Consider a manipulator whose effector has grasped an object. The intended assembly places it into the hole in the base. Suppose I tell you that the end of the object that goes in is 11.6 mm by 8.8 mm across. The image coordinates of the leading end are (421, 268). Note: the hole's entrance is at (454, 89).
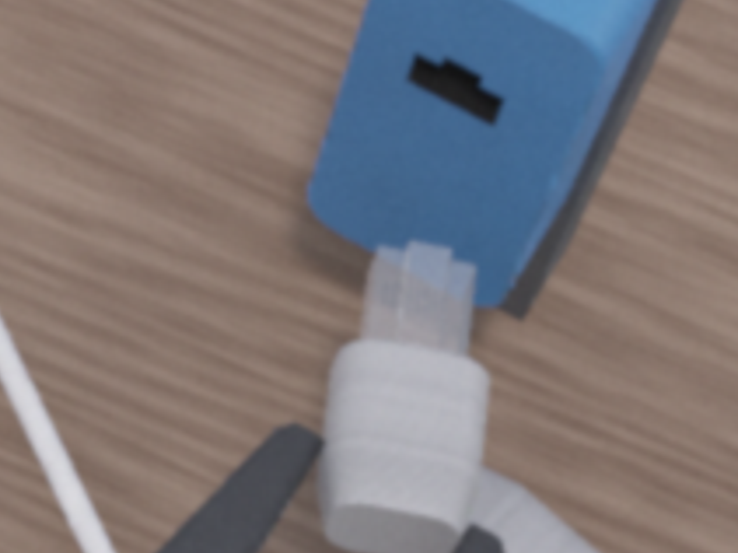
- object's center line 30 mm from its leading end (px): (397, 483)
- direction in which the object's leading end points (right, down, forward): [0.22, -0.79, 0.57]
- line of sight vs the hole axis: 58 deg
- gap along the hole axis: 17.7 mm
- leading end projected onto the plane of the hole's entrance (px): (489, 160)
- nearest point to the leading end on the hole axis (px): (385, 199)
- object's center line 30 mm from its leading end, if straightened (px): (301, 461)

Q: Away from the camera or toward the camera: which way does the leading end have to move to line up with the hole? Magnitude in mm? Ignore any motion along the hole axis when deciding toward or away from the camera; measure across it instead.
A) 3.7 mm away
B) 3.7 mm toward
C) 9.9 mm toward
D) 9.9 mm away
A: C

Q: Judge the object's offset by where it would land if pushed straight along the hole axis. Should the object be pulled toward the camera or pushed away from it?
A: pulled

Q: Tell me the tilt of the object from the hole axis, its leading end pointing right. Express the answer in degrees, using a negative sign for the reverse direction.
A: -20

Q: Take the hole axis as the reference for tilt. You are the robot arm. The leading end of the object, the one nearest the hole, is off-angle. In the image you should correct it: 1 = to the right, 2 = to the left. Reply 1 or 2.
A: 1

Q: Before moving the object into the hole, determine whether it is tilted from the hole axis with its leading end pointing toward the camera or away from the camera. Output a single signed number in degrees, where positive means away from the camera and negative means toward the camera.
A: 8

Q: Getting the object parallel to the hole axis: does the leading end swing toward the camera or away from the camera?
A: toward

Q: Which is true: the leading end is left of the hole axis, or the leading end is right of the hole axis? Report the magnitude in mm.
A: right, 7.9 mm

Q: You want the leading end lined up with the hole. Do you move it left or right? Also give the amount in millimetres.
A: left, 7.9 mm
